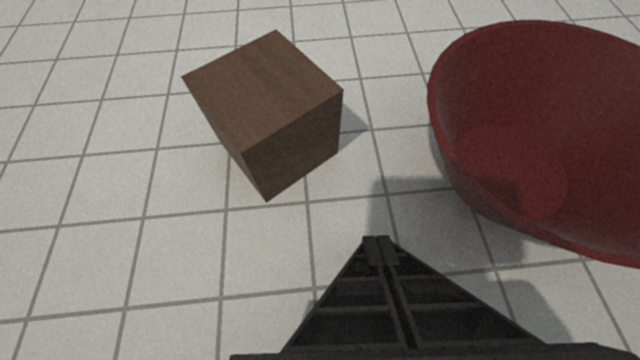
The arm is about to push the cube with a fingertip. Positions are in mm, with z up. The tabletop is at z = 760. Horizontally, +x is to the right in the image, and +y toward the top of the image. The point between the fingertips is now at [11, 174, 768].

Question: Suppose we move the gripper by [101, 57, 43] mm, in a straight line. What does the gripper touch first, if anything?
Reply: The bowl
